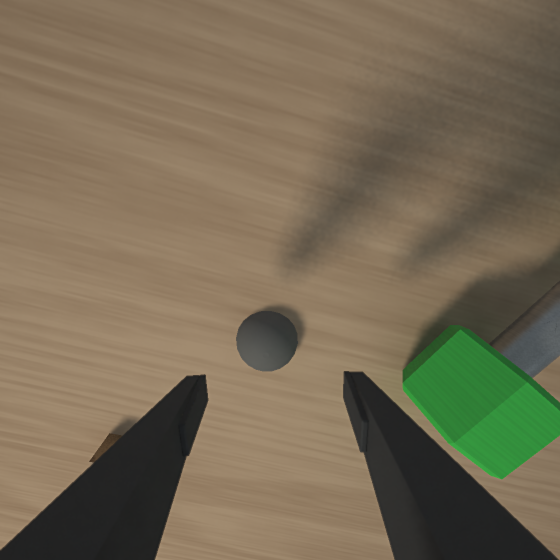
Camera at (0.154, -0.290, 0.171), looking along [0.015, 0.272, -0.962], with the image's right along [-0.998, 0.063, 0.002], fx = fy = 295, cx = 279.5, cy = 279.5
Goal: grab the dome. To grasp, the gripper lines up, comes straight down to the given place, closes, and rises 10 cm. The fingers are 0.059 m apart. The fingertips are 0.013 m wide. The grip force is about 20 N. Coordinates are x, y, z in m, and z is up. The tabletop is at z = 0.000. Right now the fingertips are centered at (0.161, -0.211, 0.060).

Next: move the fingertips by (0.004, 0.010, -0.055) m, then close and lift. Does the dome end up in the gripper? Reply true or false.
true
